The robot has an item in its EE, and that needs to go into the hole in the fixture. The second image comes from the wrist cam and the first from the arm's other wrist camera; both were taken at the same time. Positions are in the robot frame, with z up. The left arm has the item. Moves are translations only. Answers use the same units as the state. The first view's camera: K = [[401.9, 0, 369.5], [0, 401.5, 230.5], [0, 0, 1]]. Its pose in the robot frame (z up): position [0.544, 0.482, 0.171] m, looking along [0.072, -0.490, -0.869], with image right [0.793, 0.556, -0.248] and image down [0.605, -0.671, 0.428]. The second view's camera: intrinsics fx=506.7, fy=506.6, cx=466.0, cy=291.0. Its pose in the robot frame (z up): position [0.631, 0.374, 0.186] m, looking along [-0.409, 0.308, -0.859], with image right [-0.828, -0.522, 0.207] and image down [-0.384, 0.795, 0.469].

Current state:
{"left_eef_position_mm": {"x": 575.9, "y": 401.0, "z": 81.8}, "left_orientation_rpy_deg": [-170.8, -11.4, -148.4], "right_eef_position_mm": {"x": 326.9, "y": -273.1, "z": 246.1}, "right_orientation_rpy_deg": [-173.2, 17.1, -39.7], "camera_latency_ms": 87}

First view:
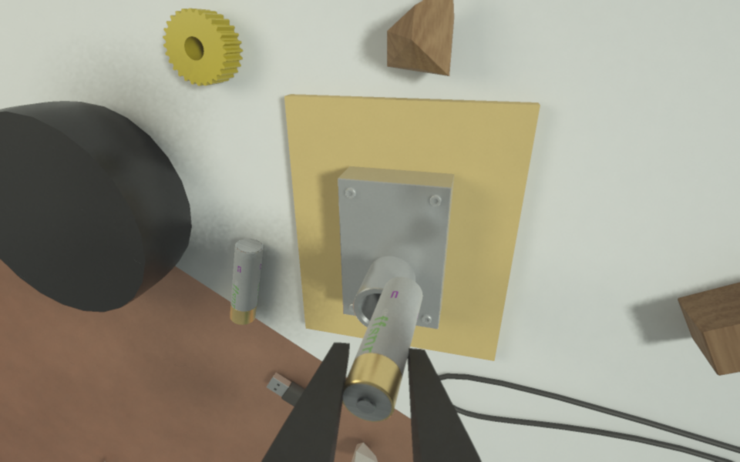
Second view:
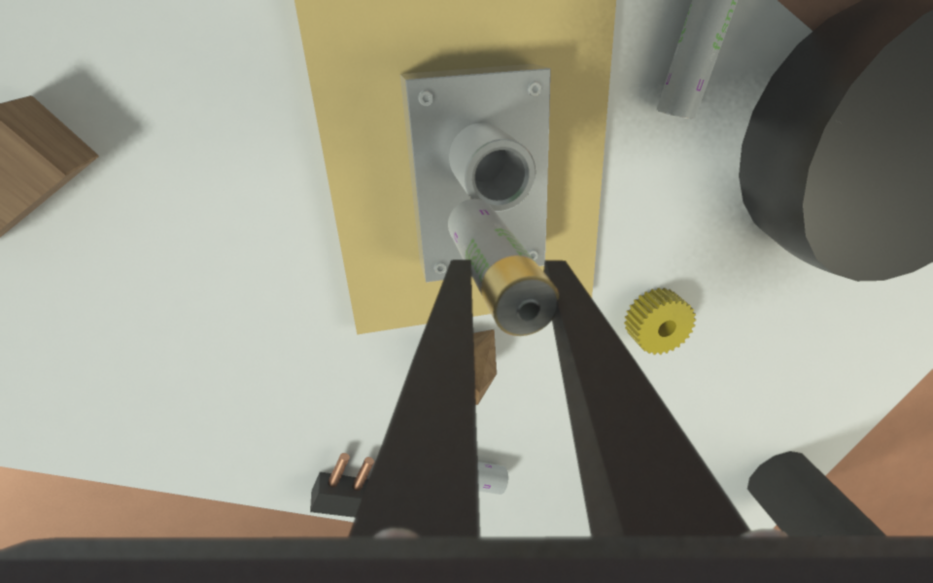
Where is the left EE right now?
{"x": 575.9, "y": 401.0, "z": 81.8}
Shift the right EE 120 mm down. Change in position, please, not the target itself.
{"x": 0.0, "y": 0.0, "z": -120.0}
